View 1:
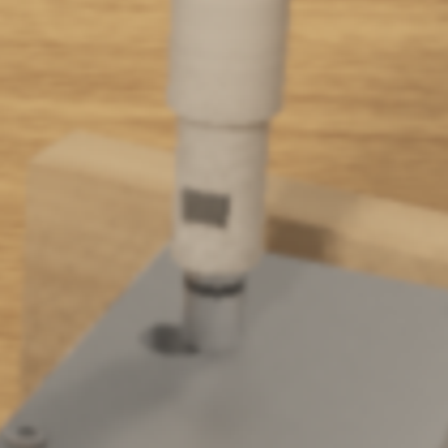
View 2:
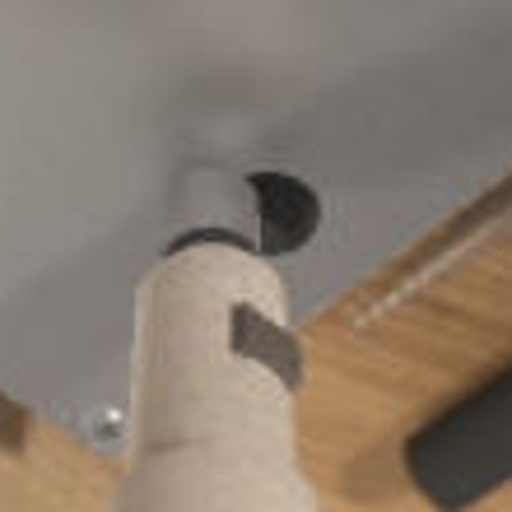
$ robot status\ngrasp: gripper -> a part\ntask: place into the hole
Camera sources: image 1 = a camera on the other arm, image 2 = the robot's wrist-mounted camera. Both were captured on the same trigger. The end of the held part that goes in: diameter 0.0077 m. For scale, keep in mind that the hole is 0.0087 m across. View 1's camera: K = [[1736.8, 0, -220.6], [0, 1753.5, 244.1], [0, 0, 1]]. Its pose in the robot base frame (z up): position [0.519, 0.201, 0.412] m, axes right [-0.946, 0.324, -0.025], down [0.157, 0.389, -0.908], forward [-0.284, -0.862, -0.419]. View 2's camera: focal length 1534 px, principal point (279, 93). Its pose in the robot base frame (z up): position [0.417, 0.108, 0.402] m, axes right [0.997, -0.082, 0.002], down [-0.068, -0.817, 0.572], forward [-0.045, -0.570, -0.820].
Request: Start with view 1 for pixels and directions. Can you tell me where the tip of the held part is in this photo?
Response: (211, 337)
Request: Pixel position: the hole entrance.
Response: (173, 339)
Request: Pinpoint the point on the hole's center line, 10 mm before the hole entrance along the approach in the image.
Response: (178, 268)
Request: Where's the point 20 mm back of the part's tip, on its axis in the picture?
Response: (219, 194)
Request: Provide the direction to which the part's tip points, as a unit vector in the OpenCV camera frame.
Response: [0.06, 0.90, 0.43]
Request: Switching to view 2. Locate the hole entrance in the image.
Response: (267, 216)
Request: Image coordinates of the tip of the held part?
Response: (211, 203)
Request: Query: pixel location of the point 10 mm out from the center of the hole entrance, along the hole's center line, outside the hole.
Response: (266, 300)
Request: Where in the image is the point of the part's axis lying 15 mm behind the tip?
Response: (211, 332)
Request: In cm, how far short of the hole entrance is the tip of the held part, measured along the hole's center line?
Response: 0.0 cm
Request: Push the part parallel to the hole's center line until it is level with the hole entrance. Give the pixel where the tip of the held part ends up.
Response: (211, 200)
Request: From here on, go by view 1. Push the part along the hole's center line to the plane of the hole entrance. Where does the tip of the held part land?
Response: (210, 339)
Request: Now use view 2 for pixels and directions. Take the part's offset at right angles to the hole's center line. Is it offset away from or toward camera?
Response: Toward
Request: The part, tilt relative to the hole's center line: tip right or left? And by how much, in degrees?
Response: 2° left
